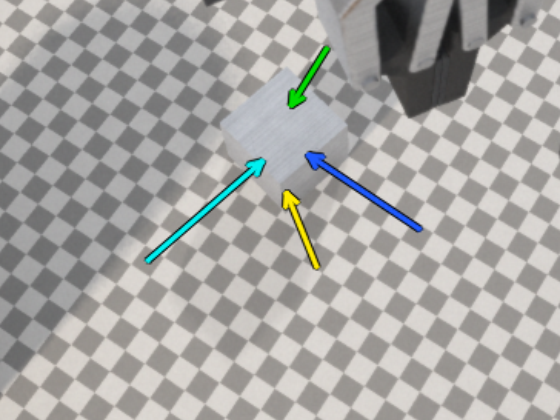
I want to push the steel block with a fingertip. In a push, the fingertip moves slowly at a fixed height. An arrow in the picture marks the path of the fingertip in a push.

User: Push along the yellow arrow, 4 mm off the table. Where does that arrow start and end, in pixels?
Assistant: From [316, 266] to [286, 193]

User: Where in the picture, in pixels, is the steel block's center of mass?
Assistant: [286, 140]

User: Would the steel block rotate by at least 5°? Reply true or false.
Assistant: true
